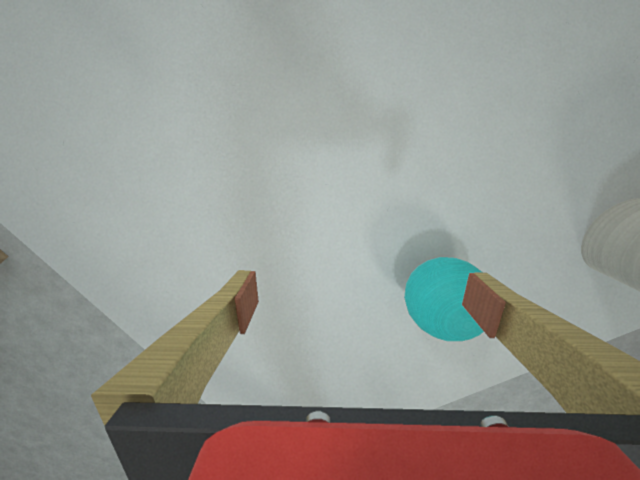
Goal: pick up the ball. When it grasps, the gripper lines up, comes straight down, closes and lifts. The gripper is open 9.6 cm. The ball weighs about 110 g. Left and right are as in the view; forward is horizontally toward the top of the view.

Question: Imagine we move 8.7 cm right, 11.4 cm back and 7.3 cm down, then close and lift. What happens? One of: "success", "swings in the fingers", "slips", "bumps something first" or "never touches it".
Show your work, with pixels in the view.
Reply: Open fingertips: (387, 355) and (497, 357)
Their height above the table: 4.8 cm
Way in: clear.
Between the pads: nothing. They close 1.2 cm to the side of it.
Answer: never touches it

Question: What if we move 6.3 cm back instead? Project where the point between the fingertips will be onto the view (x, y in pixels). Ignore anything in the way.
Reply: (353, 386)

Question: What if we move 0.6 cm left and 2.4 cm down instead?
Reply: (344, 264)

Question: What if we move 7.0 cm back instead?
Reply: (353, 394)

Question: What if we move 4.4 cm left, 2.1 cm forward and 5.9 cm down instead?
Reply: (283, 211)
